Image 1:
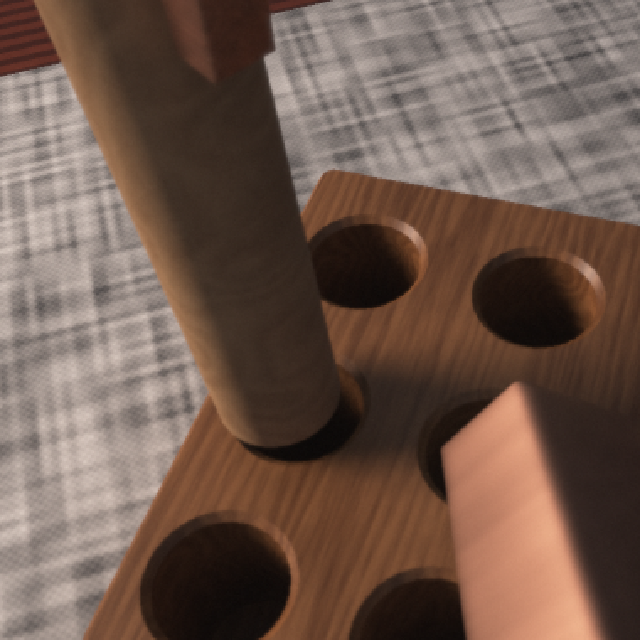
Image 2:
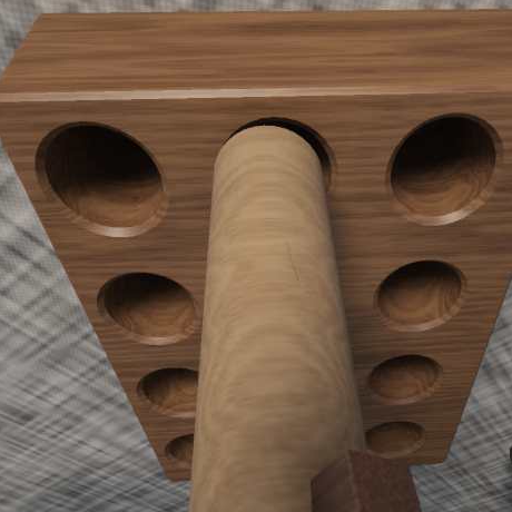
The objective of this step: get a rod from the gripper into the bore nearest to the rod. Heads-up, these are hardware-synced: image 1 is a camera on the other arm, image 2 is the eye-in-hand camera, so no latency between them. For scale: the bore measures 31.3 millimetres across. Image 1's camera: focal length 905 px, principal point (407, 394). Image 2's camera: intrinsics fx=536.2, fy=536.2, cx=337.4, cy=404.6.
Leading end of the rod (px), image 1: (279, 393)
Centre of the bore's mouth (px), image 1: (299, 403)
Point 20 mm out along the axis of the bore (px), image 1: (286, 356)
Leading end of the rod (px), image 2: (269, 180)
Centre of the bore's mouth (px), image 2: (278, 179)
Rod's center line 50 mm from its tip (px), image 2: (274, 302)
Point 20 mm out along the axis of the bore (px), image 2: (280, 221)
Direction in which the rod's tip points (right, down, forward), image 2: [-0.10, -0.79, 0.61]
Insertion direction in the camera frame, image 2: [-0.09, -0.81, 0.59]
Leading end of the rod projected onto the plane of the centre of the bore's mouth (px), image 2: (268, 168)
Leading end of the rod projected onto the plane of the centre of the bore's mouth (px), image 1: (283, 408)
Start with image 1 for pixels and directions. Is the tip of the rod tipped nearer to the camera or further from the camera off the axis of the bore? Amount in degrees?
Nearer, 1 deg
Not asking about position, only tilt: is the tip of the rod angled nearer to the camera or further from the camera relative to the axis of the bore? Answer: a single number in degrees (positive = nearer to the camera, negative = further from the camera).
1
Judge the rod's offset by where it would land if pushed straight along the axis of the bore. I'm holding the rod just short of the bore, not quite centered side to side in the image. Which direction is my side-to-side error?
Leftward.
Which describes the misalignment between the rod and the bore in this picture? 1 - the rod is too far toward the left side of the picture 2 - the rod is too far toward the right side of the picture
1
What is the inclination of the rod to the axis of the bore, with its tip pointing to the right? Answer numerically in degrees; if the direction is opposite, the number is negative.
1
